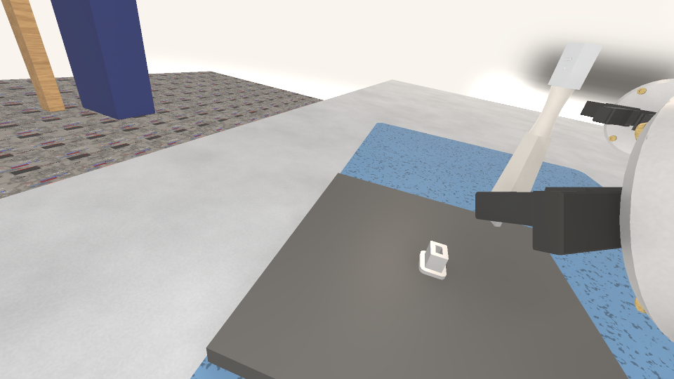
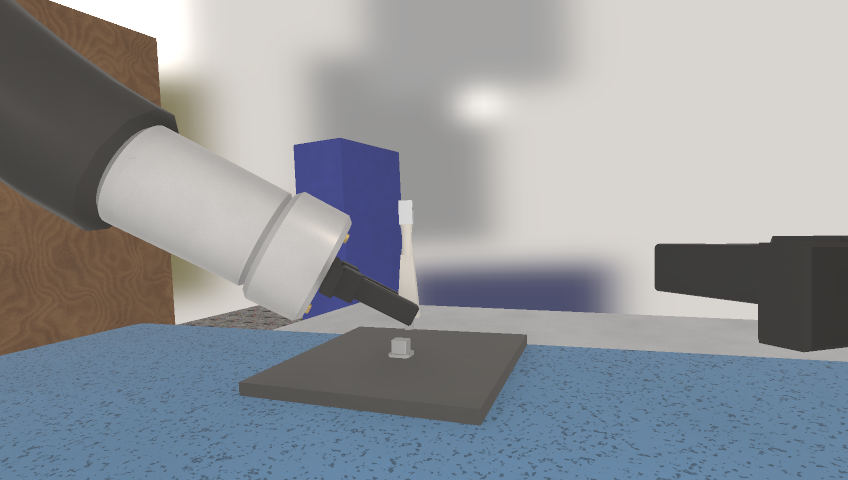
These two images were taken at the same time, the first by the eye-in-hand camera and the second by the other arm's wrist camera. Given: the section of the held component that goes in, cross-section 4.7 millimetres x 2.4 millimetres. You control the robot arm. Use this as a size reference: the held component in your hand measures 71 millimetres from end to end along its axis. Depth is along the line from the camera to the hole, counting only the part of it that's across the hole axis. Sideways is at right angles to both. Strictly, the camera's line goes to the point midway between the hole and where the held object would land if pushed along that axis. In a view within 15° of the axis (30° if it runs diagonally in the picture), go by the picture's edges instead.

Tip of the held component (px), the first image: (494, 223)
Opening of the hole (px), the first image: (439, 249)
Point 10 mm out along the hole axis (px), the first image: (447, 231)
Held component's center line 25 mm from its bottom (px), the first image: (519, 173)
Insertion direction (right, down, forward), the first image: [-0.16, 0.86, 0.49]
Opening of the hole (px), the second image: (400, 339)
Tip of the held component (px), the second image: (409, 329)
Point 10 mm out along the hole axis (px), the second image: (399, 323)
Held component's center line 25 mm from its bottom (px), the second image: (408, 284)
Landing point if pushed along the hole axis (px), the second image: (410, 350)
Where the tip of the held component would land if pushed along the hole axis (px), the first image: (483, 243)
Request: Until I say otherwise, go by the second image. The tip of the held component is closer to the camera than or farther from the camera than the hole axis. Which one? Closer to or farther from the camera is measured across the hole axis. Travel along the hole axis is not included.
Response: Closer
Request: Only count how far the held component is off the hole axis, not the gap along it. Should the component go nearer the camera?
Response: No
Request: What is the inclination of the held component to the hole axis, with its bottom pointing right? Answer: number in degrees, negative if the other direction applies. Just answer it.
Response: -1
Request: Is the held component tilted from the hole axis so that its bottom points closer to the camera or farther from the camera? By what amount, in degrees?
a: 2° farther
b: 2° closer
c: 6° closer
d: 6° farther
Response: b
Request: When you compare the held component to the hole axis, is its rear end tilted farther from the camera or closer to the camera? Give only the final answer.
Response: Farther
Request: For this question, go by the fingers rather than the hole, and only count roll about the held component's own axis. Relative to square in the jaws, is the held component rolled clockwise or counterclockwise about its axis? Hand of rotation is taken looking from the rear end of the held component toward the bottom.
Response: Clockwise
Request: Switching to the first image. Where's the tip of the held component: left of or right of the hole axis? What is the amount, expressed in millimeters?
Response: 14.6 mm right
